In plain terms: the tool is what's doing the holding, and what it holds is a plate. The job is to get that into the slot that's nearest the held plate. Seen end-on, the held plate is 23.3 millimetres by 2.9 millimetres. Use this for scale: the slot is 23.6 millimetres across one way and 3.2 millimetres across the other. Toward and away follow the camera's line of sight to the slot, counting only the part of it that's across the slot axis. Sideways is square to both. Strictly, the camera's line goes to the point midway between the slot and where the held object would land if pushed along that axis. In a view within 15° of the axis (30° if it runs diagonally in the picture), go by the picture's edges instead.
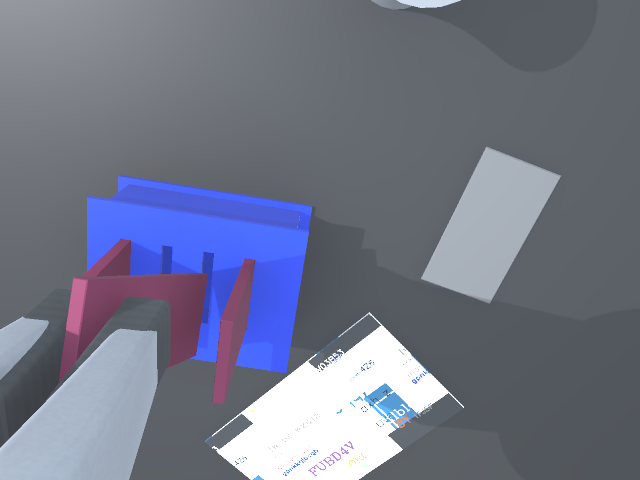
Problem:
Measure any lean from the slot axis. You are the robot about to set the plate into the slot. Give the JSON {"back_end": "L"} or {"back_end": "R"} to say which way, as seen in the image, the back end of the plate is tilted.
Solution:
{"back_end": "L"}
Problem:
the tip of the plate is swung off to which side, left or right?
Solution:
right
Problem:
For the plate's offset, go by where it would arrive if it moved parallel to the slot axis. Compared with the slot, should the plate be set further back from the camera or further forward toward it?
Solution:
Further forward
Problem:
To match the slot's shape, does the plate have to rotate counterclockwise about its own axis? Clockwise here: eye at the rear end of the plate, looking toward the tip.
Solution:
No
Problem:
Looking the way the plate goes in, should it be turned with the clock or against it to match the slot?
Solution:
With it
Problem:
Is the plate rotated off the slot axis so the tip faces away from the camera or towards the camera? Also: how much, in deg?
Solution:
18° away
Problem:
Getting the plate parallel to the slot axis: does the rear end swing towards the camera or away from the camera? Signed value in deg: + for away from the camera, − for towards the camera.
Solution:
18
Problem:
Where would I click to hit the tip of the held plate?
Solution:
[197, 314]
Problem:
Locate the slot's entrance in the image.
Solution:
[205, 288]
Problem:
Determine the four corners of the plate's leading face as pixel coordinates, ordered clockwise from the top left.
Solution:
[198, 272], [208, 274], [196, 355], [186, 353]
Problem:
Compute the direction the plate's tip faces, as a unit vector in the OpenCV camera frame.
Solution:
[0.16, 0.04, 0.99]
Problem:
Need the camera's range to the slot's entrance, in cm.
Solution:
16.4 cm
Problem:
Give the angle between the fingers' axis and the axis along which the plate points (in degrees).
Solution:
25
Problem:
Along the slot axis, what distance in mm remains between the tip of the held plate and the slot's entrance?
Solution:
8.3 mm
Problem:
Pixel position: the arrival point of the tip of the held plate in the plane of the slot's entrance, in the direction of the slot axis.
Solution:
[204, 300]
